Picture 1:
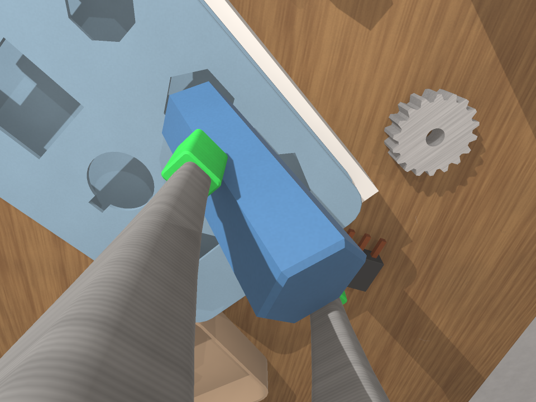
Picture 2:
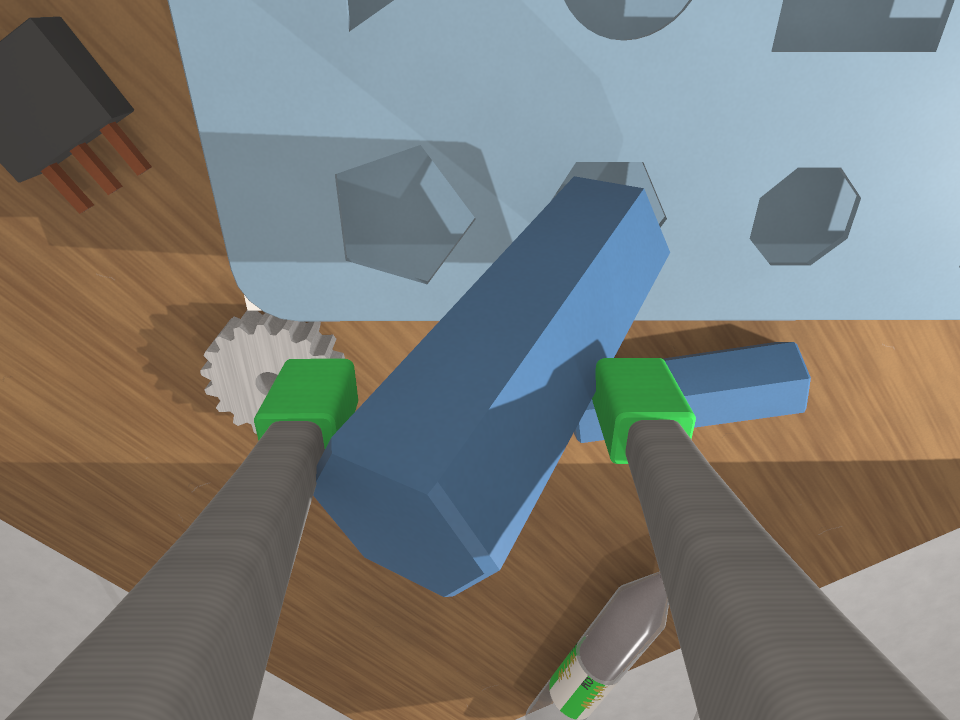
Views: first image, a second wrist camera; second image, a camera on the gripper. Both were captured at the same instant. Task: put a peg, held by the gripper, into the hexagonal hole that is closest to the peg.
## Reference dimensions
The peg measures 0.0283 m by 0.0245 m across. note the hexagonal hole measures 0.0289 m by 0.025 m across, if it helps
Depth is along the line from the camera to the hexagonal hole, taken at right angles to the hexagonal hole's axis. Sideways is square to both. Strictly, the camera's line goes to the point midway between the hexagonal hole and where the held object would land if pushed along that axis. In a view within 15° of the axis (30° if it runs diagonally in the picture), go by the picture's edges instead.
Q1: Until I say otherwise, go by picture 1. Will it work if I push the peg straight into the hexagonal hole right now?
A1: Not yet. Swing the peg's back end 26° left and 14° toward the top of the picture, pivoting on its tip. Move the peg 1.2 mm left and 1.5 mm toward the top of the picture. Then push it straight in.

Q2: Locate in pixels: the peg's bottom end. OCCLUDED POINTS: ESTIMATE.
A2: [197, 117]

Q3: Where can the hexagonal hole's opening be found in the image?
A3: [198, 106]

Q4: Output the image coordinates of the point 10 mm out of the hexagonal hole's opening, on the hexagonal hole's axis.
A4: [194, 112]

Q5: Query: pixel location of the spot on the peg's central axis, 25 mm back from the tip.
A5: [223, 154]

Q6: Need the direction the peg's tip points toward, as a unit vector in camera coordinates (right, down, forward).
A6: [-0.46, -0.63, 0.63]

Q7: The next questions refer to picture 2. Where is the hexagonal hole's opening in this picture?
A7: [603, 218]

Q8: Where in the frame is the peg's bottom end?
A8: [604, 235]

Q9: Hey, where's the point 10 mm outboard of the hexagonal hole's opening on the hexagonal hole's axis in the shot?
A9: [612, 233]

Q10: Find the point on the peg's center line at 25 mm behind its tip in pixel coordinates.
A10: [558, 298]

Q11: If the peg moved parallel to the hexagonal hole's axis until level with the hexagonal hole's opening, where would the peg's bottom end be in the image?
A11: [594, 218]

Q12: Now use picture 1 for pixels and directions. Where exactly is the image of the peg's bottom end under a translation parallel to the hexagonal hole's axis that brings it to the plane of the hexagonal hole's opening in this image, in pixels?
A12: [202, 109]

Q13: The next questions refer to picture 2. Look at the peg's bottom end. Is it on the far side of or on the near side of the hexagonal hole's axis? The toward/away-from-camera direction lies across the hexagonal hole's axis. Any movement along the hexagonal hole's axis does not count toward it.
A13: near side

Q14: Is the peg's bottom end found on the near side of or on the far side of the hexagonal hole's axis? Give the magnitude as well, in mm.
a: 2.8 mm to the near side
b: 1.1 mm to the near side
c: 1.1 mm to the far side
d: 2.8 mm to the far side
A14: b
